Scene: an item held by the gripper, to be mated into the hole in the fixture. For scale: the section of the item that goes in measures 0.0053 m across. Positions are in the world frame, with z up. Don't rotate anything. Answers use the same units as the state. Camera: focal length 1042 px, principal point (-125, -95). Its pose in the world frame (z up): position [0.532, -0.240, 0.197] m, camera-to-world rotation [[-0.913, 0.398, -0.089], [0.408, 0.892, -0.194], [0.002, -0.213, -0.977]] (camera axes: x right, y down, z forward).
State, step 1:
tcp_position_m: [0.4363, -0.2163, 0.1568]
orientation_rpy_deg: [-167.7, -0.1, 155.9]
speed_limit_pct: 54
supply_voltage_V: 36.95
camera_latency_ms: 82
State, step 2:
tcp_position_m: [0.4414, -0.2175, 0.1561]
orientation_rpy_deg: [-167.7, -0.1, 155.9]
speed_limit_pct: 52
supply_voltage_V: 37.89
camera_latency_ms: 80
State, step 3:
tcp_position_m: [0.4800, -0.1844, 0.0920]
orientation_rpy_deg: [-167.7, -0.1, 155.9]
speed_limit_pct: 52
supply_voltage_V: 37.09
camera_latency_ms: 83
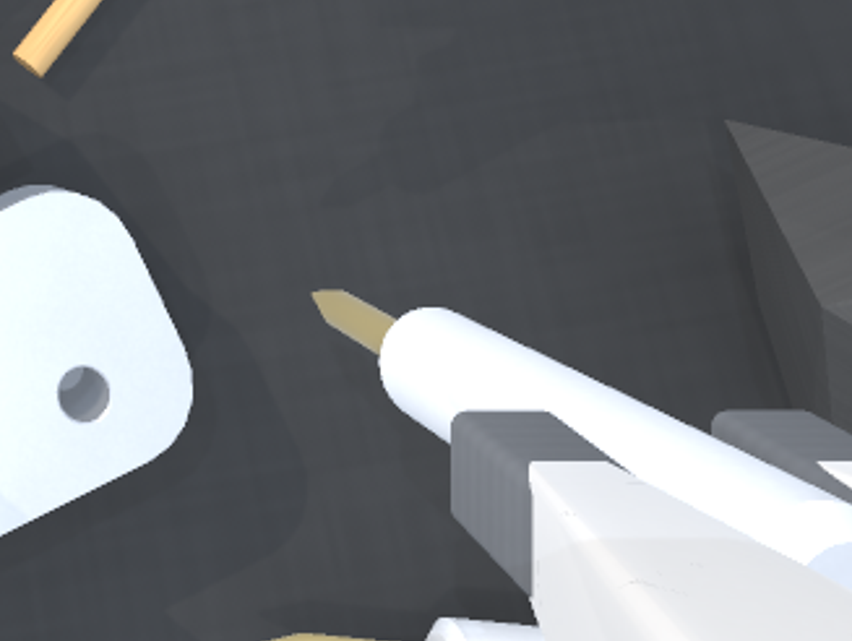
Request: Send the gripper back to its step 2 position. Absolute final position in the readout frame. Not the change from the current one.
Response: [0.4414, -0.2175, 0.1561]

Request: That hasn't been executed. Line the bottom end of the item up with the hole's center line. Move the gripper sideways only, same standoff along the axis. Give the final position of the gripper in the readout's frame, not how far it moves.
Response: [0.5179, -0.1841, 0.0920]

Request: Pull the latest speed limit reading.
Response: 52%
